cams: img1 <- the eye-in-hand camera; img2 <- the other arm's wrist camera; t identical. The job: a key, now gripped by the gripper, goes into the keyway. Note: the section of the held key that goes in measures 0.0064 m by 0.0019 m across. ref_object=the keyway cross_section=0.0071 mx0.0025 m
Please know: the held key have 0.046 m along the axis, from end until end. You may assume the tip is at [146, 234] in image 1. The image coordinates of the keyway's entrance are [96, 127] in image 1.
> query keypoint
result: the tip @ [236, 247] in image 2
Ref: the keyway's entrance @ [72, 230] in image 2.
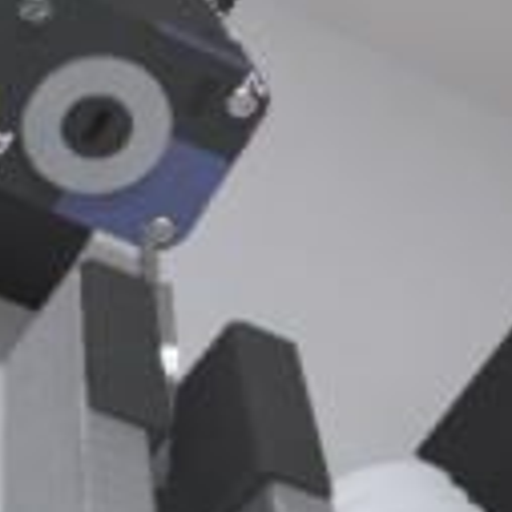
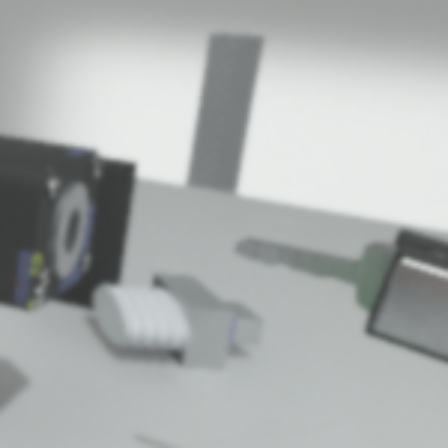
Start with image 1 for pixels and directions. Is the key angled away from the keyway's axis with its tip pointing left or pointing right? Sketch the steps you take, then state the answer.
Tip at [146, 234]
10 mm back along its center line: [148, 268]
If it were straight, that would be at [158, 272]
The difference has a component of 8.4 px left
At about 7.56 px/mm, that's 8.4 / 7.56 = 1.1 mm
Its rear end leans asin(1.1 / 10) = 6° that way, so its tip points right
So: Right
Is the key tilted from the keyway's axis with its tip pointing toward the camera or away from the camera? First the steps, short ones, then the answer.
Tip at [146, 234]
10 mm back along its center line: [148, 268]
If it were straight, that would be at [158, 272]
The difference has a component of 6.7 px toward the camera
At about 6.37 px/mm, that's 6.7 / 6.37 = 1.1 mm
Its rear end leans asin(1.1 / 10) = 6° that way, so its tip points away from the camera
So: Away
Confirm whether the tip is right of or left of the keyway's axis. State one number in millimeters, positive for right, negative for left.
2.5
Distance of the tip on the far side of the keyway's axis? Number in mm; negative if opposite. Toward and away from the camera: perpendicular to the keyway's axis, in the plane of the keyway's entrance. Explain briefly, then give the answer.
Image 1: tip at [146, 234], keyway at [96, 127]
Image 2: tip at [236, 247], keyway at [72, 230]
Let g be the gap along the axis, d the offset away from image 1's camera, and s the offset to the right in image 1
s ≈ 2.5 mm
In image 1 it looks 16.3 mm out along the axis: 0.45 g + 0.89 d - 0.01 s = 16.3
In image 2 it looks 39.6 mm out along the axis: 0.96 g + 0.22 d + 0.14 s = 39.6
Solving: g = 41.5 mm, d = -2.6 mm
So: -2.6
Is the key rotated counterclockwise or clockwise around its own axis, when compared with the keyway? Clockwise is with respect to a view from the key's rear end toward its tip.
Counterclockwise
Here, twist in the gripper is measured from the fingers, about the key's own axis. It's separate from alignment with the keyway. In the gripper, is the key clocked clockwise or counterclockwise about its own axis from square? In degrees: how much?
Unclear from this view: probably between 21° counterclockwise and 49° counterclockwise. I'd look again from closer, or from another side.
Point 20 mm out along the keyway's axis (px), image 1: [112, 182]
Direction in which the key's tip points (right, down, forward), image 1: [0.08, -0.35, 0.93]
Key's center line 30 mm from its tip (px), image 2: [368, 276]
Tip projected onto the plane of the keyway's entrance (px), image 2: [74, 218]
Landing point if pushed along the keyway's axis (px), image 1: [107, 111]
